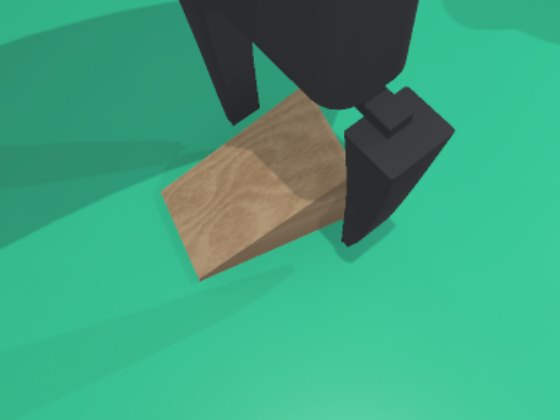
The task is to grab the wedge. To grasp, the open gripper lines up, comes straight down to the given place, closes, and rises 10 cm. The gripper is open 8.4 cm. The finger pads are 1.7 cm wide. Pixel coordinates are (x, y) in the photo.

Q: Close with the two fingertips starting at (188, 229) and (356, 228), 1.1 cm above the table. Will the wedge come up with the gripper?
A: No
